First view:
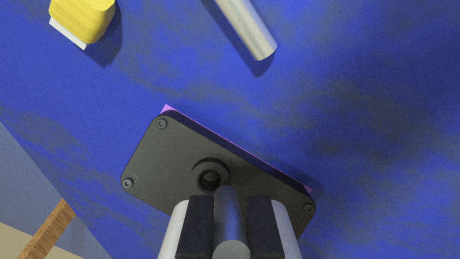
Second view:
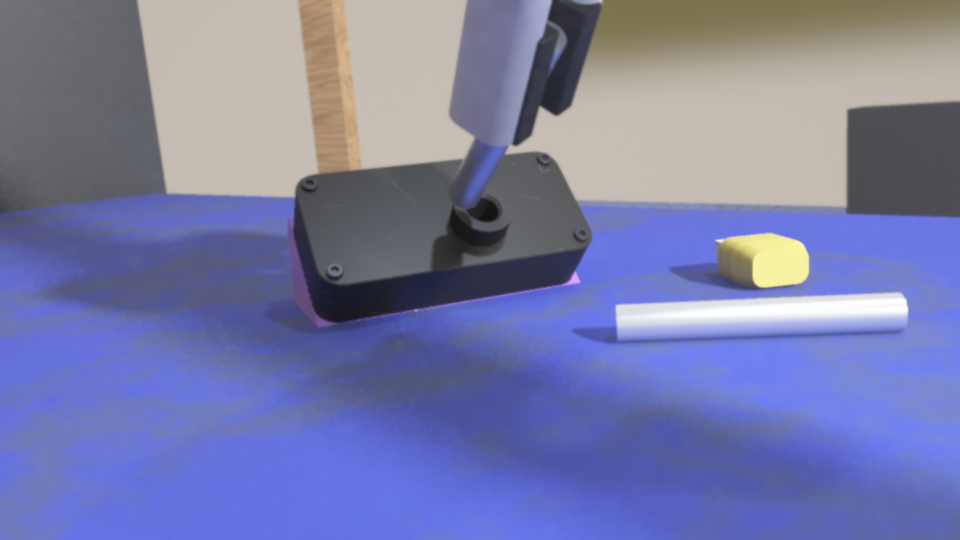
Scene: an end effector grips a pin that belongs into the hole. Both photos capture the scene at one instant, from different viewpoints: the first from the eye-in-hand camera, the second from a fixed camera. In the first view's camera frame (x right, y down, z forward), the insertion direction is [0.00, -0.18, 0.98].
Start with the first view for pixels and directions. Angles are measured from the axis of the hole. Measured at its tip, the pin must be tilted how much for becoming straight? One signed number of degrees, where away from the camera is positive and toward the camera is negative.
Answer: -9°
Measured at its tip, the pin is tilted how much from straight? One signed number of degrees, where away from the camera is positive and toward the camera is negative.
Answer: +9°
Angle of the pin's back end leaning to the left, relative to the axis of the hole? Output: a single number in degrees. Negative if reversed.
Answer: -1
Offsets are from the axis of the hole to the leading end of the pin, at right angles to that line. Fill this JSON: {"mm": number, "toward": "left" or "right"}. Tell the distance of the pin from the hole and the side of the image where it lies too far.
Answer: {"mm": 8.7, "toward": "right"}
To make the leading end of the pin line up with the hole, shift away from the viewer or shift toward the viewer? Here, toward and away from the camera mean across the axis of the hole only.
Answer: Toward
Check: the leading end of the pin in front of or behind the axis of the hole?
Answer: Behind
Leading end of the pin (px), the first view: [225, 196]
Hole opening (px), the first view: [209, 181]
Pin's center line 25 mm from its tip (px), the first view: [226, 209]
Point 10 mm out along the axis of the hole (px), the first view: [208, 188]
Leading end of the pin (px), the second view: [463, 195]
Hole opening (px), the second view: [483, 207]
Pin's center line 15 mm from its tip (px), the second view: [476, 170]
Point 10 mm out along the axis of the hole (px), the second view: [489, 188]
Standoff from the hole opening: 8.6 mm
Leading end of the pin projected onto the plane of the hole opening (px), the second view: [458, 211]
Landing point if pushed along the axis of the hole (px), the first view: [225, 190]
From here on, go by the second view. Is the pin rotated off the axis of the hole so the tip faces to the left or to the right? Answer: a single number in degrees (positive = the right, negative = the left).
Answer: -7
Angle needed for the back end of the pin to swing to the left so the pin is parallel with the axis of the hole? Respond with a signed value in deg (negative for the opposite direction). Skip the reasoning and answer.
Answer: +7
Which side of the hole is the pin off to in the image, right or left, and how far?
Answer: Left, 7.9 mm
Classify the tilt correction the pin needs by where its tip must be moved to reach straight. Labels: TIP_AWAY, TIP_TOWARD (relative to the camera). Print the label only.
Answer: TIP_TOWARD
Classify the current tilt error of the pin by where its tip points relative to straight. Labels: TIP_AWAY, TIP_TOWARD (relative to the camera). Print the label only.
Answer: TIP_AWAY
